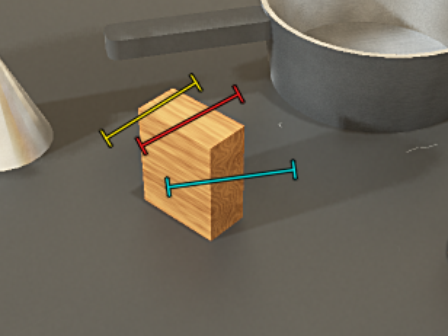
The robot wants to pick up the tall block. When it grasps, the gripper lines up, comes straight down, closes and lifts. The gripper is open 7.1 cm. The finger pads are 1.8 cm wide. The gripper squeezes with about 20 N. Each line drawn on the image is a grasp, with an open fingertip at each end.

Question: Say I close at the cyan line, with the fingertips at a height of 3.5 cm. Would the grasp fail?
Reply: Yes.
